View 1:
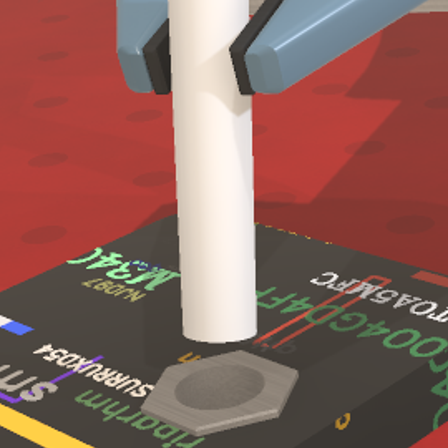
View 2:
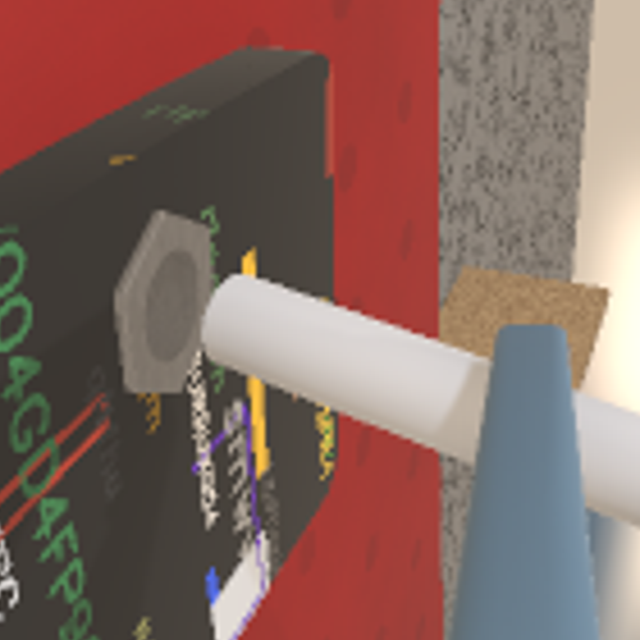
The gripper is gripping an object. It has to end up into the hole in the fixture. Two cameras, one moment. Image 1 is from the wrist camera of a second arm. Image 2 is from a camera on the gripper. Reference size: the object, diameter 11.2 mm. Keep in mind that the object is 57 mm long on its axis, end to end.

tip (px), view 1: (220, 332)
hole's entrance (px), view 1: (219, 386)
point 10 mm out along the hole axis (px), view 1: (210, 329)
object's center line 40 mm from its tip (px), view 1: (210, 56)
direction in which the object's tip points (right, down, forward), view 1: [0.00, 0.92, 0.38]
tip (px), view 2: (230, 318)
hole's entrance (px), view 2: (173, 305)
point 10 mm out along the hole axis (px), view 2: (244, 317)
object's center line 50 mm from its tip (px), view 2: (615, 461)
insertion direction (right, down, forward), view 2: [-0.98, -0.17, 0.12]
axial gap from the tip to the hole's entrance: 8.9 mm
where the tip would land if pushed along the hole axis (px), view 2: (167, 307)
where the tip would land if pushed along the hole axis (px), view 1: (228, 383)
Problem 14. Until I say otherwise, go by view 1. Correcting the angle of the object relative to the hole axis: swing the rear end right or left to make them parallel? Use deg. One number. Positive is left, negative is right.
6.8
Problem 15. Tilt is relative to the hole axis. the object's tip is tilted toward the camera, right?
yes
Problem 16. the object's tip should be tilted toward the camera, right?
no
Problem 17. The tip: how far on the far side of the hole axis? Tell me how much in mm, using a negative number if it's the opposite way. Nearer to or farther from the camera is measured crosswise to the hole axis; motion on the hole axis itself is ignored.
0.6
